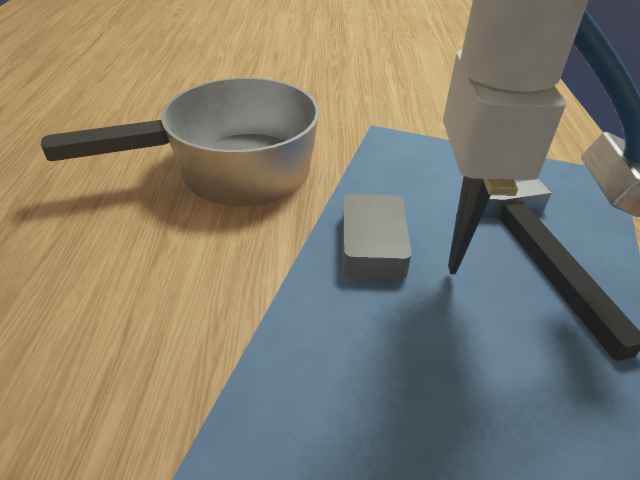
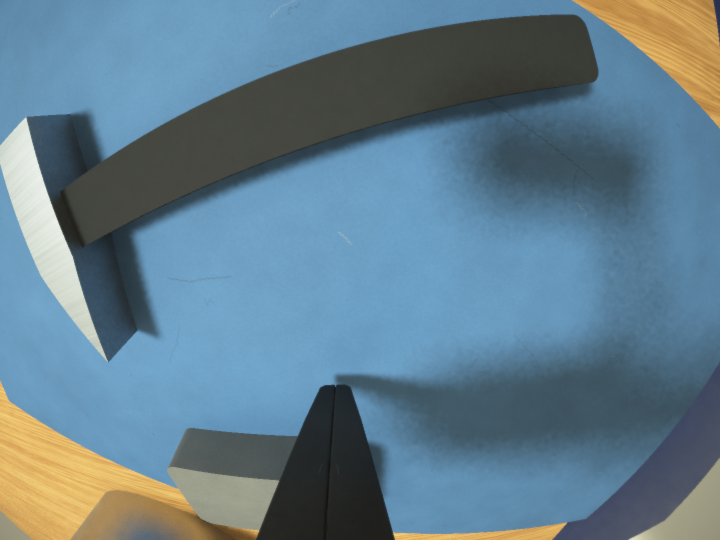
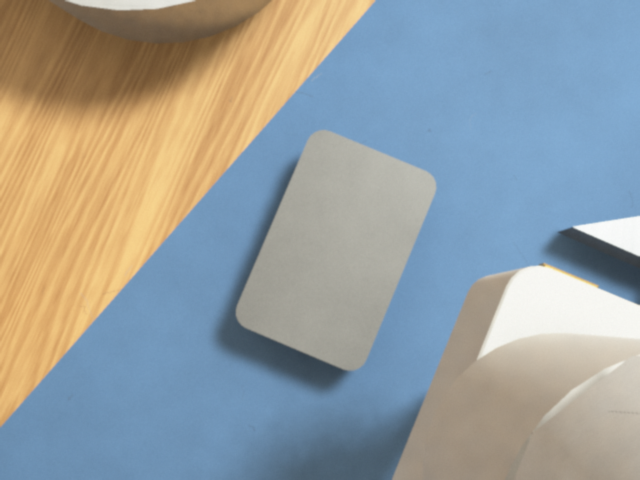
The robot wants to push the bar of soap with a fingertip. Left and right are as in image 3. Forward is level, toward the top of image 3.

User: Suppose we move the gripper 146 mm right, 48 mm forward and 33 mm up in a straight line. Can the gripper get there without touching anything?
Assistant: Yes
